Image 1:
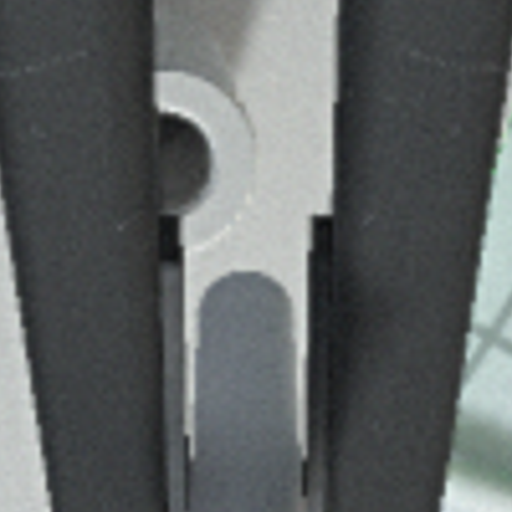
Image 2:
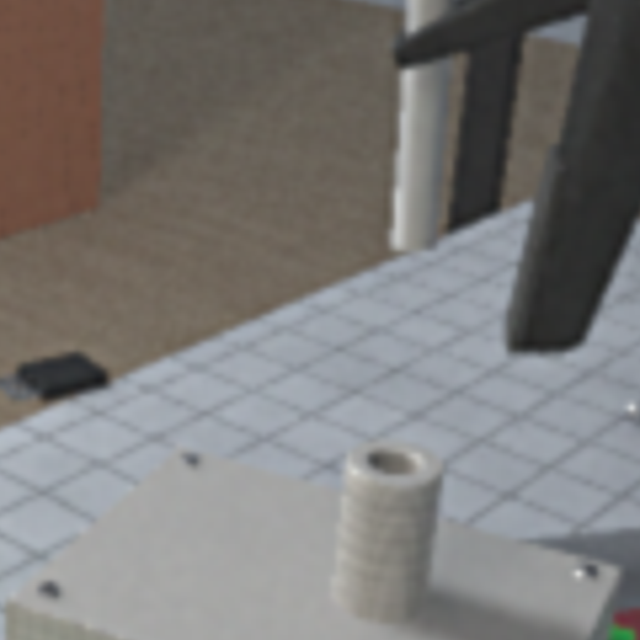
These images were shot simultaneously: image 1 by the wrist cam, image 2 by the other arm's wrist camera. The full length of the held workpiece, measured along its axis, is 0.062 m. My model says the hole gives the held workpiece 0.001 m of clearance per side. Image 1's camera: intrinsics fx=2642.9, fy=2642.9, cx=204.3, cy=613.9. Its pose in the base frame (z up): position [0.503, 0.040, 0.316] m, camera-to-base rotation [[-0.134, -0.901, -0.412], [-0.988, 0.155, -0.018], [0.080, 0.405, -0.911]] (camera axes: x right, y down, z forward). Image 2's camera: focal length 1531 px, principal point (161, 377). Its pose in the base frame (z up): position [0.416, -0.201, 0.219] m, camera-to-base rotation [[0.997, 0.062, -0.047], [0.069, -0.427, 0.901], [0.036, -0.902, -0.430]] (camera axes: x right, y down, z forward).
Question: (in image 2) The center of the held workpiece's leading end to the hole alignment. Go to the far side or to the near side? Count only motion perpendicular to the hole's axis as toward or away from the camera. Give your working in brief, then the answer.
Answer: Image 2: tip at (414, 246), hole at (395, 461)
Image 1: tip at (245, 316), hole at (161, 163)
Let g be the gap along the axis, d the offset away from image 2's camera, and s the offset to the right in image 2
s ≈ -1.0 mm
In image 2 it looks 34.4 mm out along the axis: 0.88 g + 0.47 d = 34.4
In image 1 it looks 3.1 mm across the axis (right is positive): -0.97 d + 0.23 s = 3.1
Solving: g = 40.9 mm, d = -3.4 mm
Answer: Far side
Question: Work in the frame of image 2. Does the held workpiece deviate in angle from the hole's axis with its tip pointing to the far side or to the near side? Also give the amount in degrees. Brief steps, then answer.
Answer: If it were straight, the held workpiece would be seen about 70° from end-on
It's seen about 75° from end-on
Its back end leans 75 - 70 = 5° to the far side, so its tip points to the near side
Answer: 5° to the near side
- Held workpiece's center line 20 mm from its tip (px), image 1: (246, 421)
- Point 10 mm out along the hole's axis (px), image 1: (169, 194)
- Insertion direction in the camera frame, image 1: [-0.08, -0.40, 0.91]
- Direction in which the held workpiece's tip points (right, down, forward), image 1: [0.01, -0.44, 0.90]
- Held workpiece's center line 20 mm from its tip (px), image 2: (423, 121)
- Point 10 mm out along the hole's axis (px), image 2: (401, 409)
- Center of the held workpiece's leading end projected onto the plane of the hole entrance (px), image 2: (388, 470)
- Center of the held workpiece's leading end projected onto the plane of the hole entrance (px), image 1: (201, 173)
